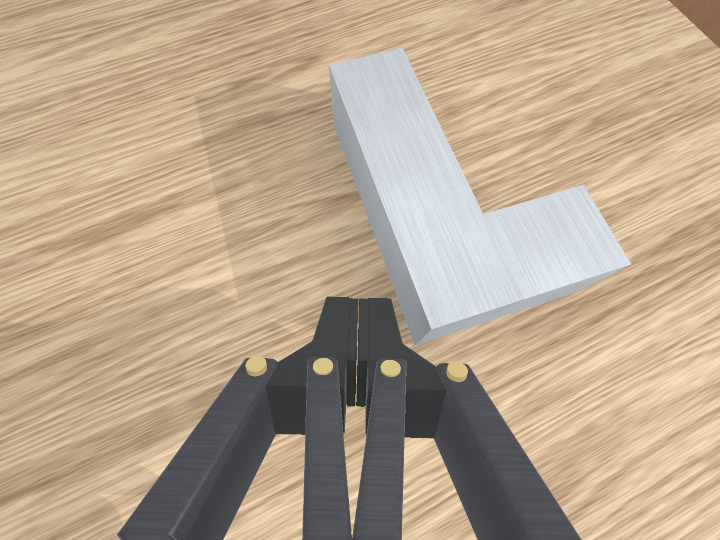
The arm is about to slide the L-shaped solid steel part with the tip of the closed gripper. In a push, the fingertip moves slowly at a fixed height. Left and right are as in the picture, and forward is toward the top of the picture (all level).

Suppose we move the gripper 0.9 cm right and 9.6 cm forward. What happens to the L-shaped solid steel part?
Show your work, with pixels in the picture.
The push goes from (358, 321) to (380, 80).
In the picture, it goes mostly up.
The center of mass is at (439, 208). Projected to the push's height, it's at (444, 197).
The push's line passes left of the center of mass.
Pushing up, left of the center of mass, turns it clockwise.
Answer: It slides, and turns clockwise by about 15° (seen from above).
